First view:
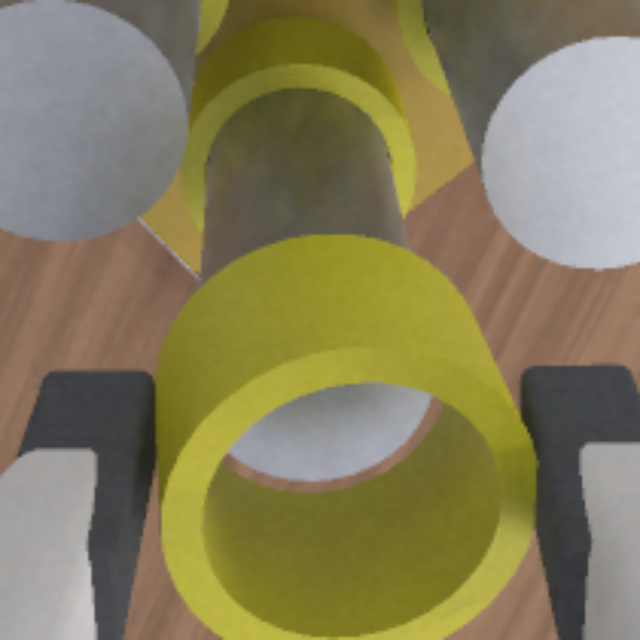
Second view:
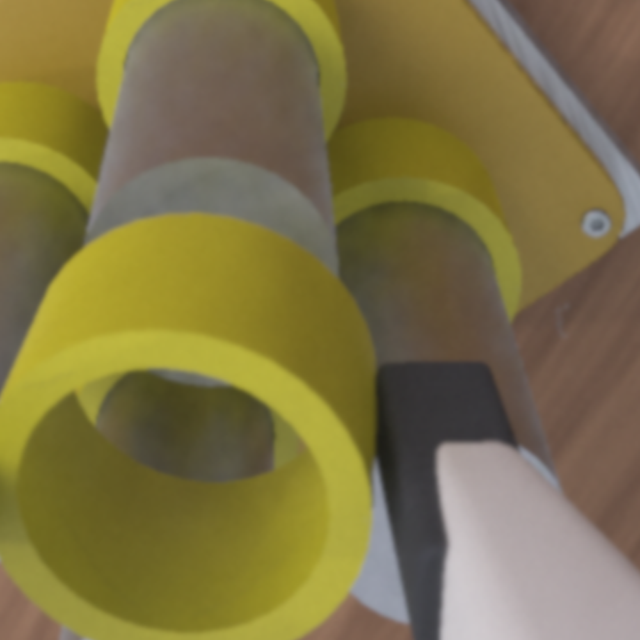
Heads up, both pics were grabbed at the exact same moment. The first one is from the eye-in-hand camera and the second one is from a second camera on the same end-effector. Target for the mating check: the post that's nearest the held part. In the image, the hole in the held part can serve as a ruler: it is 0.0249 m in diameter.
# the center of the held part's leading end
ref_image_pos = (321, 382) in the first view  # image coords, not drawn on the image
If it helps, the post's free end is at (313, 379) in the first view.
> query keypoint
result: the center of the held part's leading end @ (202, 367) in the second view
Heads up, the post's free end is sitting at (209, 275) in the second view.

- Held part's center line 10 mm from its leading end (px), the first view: (336, 443)
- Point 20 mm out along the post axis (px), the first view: (323, 504)
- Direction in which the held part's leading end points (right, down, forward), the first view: [-0.14, -0.34, 0.93]
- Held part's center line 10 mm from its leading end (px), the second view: (187, 431)
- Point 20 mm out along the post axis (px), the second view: (202, 393)
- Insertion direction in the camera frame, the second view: [0.05, -0.35, 0.94]
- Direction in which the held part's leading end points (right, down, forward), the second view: [0.14, -0.34, 0.93]
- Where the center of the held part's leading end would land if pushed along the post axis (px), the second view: (205, 320)
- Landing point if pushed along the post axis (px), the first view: (317, 336)
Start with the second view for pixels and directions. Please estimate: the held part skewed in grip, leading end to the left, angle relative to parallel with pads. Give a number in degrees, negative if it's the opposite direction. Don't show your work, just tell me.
-8.1
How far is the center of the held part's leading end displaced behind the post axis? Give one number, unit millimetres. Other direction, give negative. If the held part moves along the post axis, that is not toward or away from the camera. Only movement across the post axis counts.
4.9
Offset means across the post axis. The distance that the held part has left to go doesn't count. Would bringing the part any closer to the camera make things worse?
No
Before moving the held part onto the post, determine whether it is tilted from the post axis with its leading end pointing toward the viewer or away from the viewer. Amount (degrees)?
0.4° toward
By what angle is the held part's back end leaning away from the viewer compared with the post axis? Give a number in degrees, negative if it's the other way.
0.4
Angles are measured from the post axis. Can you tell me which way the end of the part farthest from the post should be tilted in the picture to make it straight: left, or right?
Right
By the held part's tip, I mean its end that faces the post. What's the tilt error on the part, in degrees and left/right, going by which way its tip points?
5.3° right
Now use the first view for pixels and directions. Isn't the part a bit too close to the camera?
Yes
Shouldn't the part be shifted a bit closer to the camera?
No
